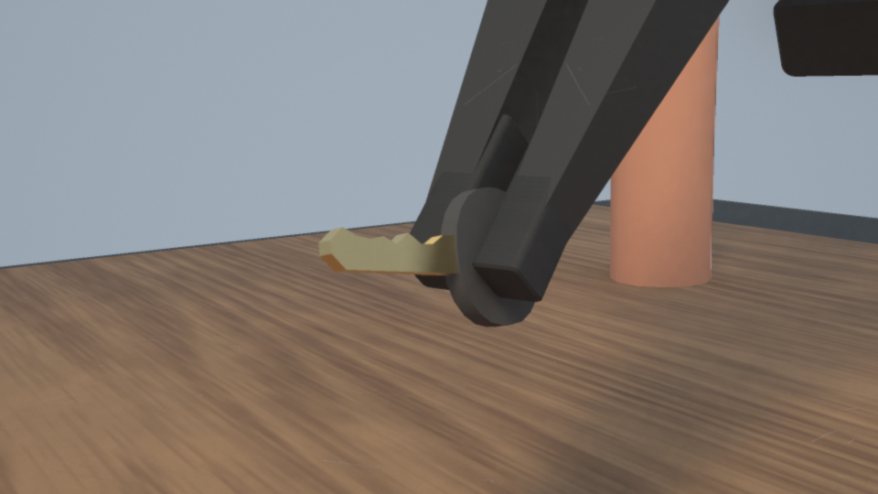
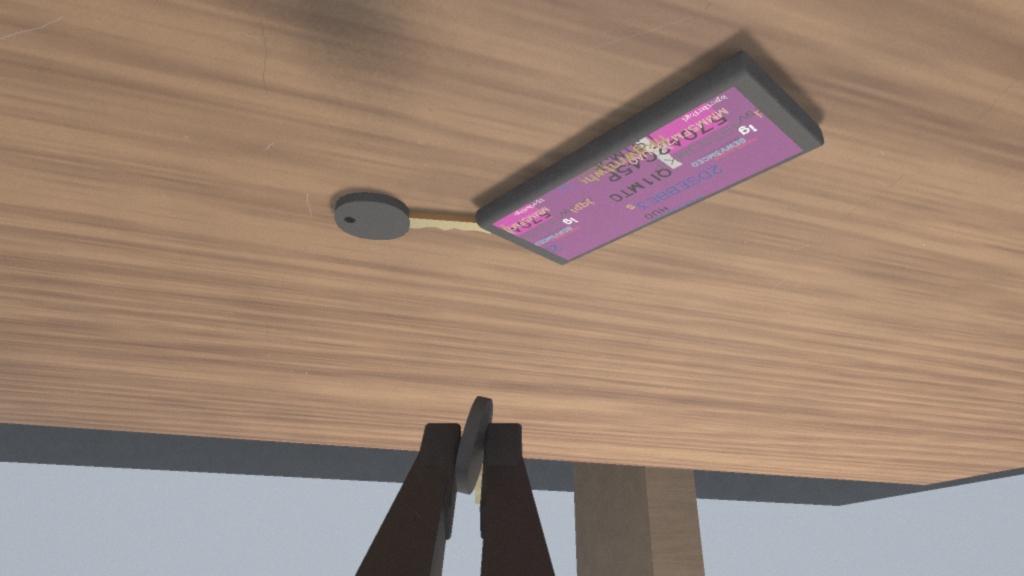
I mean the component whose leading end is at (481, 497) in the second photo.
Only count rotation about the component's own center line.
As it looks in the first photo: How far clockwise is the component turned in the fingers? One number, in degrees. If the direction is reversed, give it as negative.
-14
